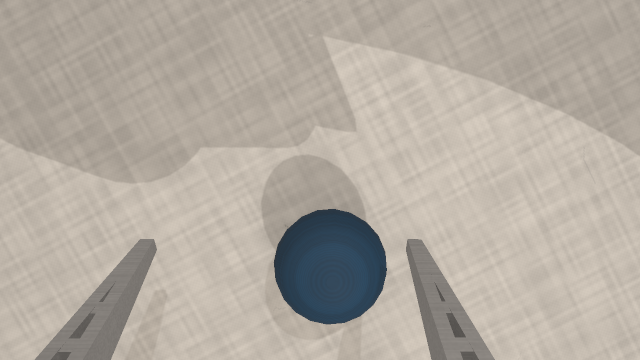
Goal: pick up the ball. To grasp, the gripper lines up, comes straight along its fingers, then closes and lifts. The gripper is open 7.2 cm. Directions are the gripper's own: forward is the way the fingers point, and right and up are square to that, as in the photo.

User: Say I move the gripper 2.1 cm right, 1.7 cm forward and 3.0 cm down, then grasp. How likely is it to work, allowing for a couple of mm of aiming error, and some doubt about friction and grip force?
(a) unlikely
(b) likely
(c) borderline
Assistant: b
